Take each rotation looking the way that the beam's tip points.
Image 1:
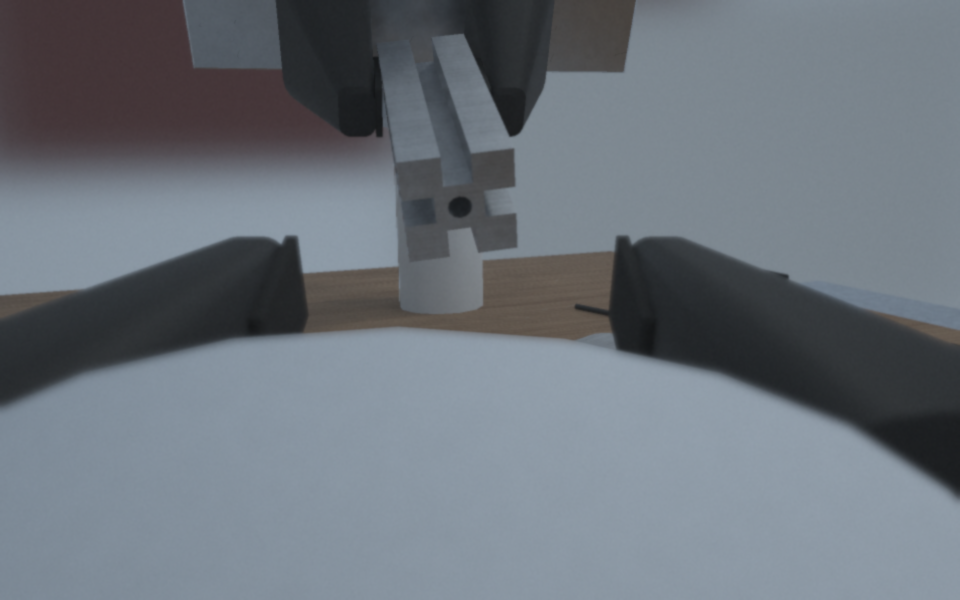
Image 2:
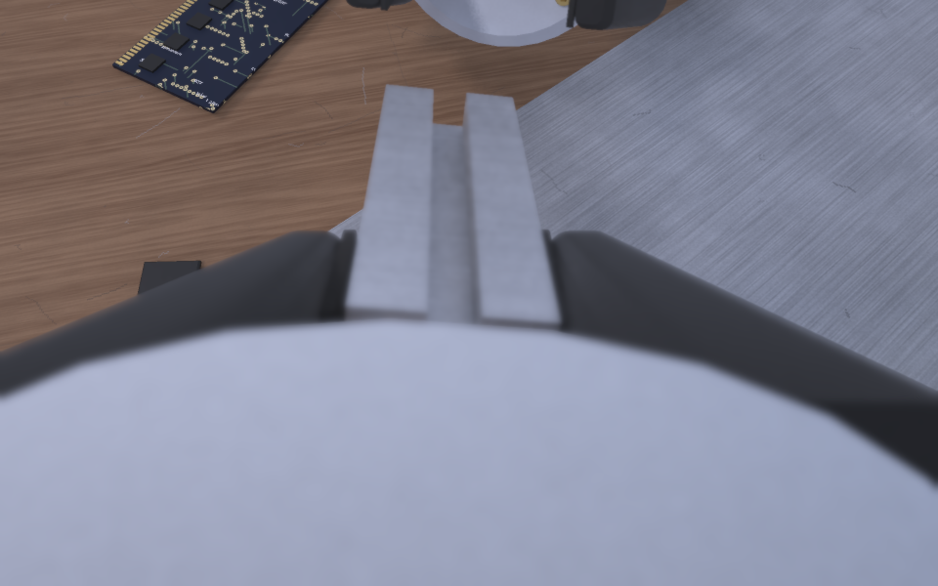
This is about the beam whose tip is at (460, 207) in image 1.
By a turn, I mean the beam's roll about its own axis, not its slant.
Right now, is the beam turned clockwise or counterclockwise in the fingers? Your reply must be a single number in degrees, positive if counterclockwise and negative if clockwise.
-7
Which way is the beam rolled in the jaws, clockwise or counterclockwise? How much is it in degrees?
clockwise, 7 degrees
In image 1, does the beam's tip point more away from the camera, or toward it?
toward
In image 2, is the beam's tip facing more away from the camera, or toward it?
away
